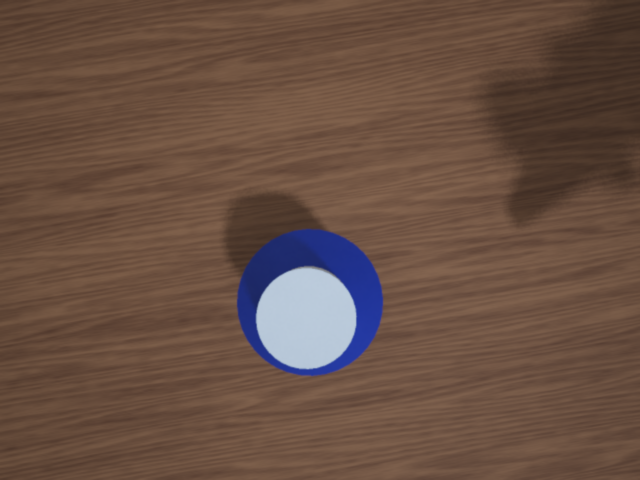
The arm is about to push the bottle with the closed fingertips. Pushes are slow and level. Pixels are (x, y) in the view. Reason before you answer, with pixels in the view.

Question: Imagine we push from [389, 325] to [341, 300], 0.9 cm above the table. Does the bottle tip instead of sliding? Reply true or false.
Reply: Center of mass: [312, 292]
The push is 0.9 cm up, and the edge of the base is 2.7 cm past the center of mass.
Tipping takes table friction over about 3.0, and most tables have less.
Answer: false
